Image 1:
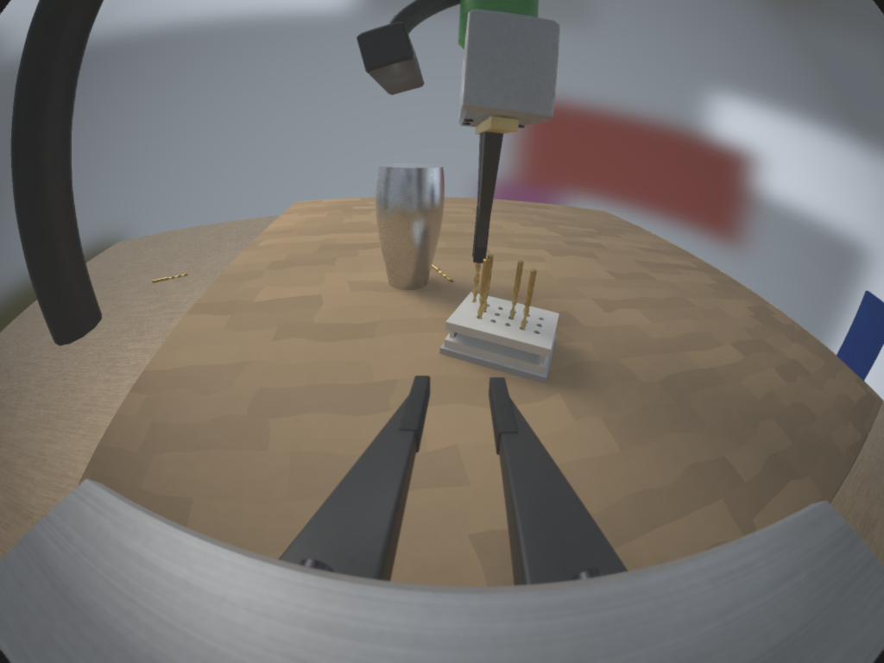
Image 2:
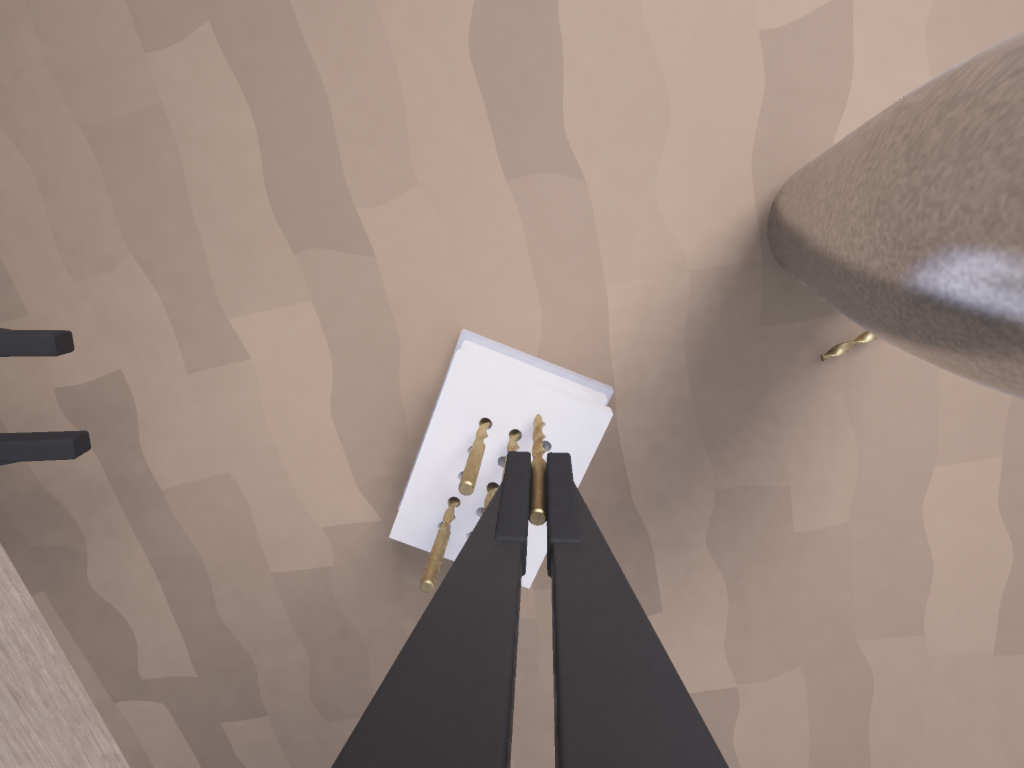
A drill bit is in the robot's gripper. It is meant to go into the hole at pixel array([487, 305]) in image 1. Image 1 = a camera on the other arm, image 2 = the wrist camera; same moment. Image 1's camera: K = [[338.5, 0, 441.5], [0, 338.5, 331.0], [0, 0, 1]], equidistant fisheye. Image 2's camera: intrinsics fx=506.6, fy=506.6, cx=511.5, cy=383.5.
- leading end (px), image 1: (474, 302)
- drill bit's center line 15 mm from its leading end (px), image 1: (476, 281)
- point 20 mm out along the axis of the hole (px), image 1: (491, 278)
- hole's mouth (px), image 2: (544, 446)
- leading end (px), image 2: (539, 419)
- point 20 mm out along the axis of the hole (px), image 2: (544, 478)
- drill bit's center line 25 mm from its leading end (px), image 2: (538, 456)
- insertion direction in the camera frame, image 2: [0.06, -0.29, 0.95]
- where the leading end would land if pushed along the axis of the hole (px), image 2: (539, 416)
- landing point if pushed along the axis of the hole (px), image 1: (473, 305)
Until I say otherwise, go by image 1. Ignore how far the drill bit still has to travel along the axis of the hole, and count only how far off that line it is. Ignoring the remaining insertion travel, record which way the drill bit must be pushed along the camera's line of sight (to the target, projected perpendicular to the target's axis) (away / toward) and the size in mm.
Away, 2.9 mm
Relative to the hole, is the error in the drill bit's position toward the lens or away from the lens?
Toward the lens
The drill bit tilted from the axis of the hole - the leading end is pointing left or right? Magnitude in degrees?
0°
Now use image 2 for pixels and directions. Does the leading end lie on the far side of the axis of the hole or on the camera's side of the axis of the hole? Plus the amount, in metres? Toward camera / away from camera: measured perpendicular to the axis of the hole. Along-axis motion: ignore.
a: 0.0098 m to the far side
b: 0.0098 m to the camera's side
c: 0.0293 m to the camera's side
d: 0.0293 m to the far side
b
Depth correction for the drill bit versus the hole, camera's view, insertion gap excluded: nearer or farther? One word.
farther
